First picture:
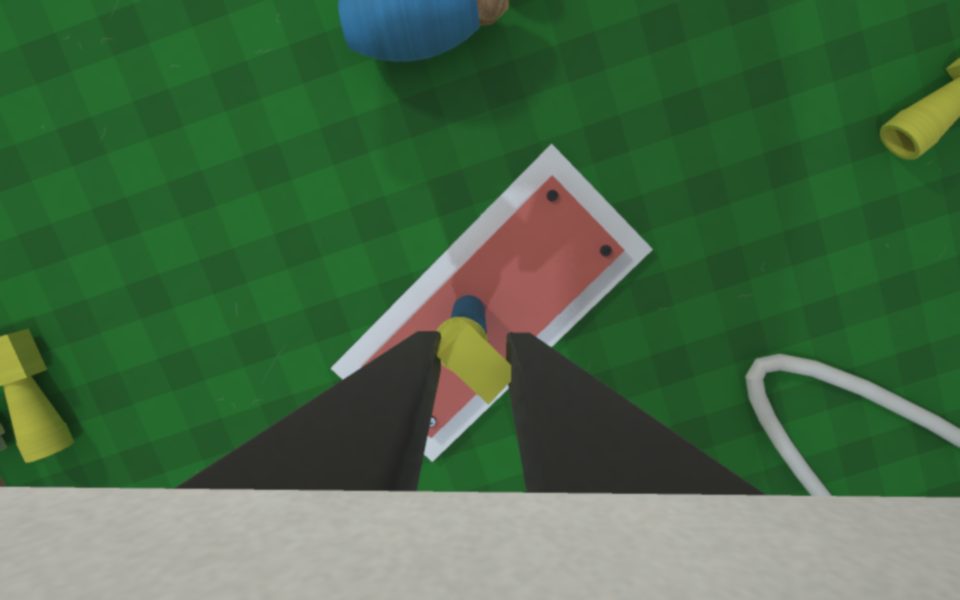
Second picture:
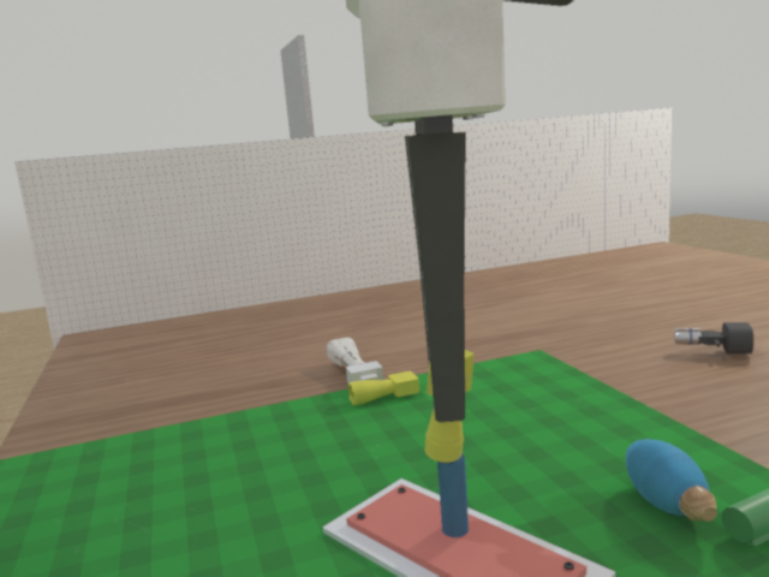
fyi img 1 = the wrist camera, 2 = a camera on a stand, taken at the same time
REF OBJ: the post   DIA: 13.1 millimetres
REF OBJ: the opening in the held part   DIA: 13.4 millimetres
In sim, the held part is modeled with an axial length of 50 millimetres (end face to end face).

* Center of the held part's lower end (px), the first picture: (459, 342)
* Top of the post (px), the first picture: (467, 331)
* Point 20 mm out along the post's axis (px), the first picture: (466, 346)
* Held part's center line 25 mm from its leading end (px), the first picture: (467, 351)
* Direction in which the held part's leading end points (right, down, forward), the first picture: [-0.13, -0.04, 0.99]
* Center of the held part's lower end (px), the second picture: (443, 451)
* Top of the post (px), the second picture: (450, 457)
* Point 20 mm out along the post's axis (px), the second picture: (448, 418)
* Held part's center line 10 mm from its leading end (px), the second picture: (444, 433)
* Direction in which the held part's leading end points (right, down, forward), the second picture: [-0.05, 0.93, 0.35]
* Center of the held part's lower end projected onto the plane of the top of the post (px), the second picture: (443, 455)
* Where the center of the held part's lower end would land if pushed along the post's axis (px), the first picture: (459, 341)
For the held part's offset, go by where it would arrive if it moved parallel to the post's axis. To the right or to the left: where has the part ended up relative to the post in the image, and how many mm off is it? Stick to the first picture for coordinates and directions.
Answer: To the left, 2.7 mm
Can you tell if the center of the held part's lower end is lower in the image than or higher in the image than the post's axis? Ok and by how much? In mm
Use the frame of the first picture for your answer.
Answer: 3.2 mm lower
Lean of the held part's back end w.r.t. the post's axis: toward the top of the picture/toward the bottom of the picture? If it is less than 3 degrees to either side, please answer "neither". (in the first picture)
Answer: Up
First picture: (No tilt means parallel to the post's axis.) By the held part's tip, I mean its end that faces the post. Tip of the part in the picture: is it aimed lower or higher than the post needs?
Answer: lower
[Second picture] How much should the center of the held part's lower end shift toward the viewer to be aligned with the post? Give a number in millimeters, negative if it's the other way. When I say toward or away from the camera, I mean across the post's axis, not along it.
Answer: 2.5
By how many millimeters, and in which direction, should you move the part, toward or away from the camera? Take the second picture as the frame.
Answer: 2.5 mm toward the camera
